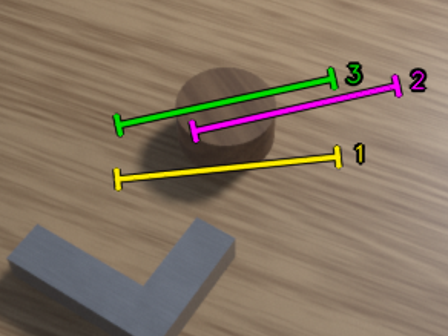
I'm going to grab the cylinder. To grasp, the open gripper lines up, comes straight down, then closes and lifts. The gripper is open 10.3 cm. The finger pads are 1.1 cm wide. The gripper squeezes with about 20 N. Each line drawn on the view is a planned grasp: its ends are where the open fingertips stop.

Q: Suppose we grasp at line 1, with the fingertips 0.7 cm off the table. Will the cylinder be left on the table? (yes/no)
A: yes
